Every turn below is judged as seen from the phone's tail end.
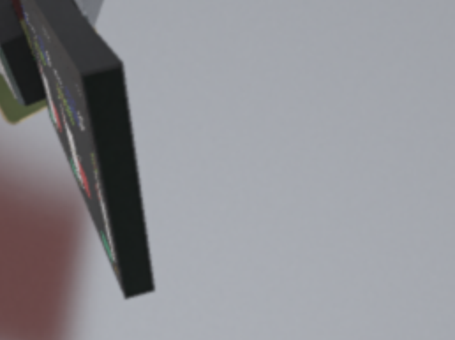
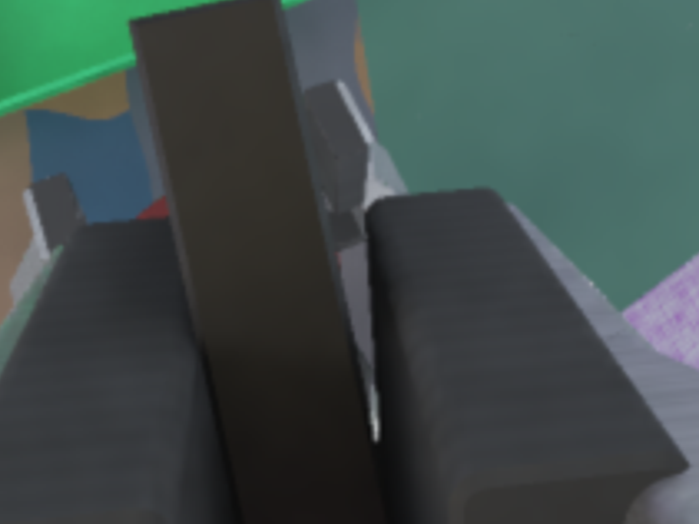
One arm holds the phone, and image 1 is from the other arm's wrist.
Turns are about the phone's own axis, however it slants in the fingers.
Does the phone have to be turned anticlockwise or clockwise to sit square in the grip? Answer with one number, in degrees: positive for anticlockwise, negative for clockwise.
-7
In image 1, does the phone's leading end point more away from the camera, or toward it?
toward
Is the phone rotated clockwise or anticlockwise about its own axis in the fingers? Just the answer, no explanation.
anticlockwise
